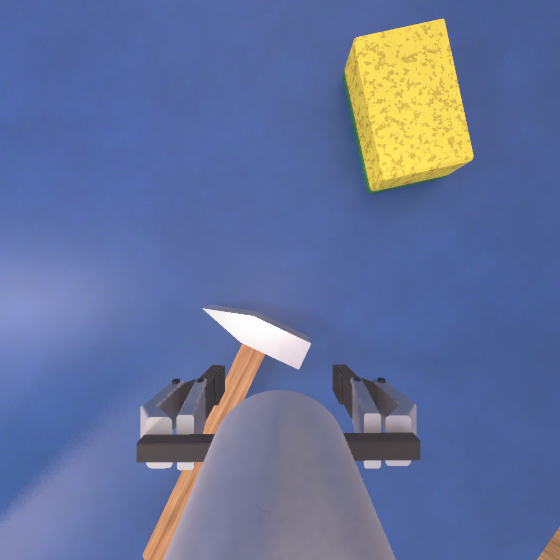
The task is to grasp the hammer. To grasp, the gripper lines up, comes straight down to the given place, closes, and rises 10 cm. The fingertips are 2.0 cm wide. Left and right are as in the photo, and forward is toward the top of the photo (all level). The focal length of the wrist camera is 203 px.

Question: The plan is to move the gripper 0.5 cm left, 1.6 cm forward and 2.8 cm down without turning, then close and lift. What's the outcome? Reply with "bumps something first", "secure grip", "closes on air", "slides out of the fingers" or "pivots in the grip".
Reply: secure grip
